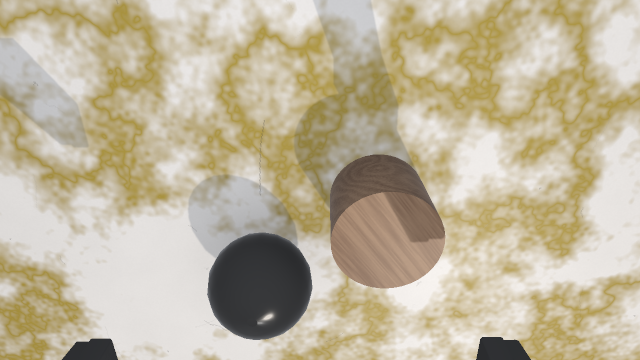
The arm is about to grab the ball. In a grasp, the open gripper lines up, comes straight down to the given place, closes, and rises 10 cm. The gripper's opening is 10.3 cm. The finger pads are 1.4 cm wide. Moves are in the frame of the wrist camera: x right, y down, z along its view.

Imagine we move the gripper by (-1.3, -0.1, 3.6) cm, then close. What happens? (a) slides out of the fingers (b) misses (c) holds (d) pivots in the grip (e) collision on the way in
a
